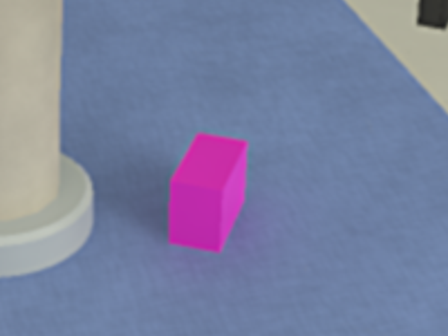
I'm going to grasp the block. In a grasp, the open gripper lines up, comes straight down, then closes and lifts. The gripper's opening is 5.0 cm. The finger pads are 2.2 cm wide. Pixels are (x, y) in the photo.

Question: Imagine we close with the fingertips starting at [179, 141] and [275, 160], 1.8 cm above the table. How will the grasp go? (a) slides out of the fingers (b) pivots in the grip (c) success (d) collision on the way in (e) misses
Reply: e
